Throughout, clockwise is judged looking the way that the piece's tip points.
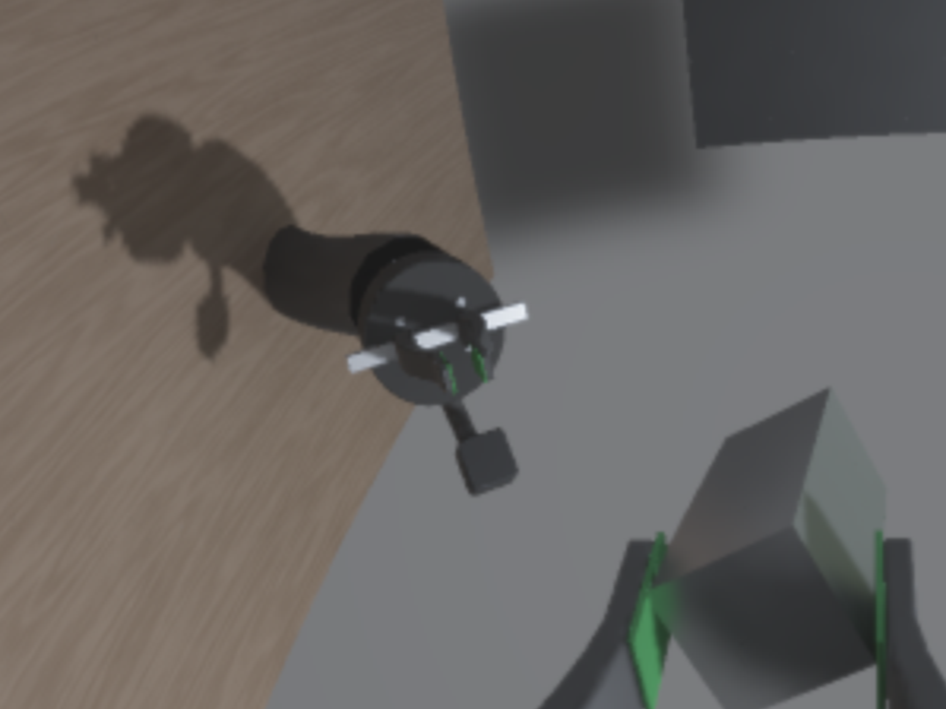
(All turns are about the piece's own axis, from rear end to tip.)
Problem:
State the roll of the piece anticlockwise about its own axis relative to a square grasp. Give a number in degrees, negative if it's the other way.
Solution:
26
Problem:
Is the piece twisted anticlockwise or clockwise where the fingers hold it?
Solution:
anticlockwise
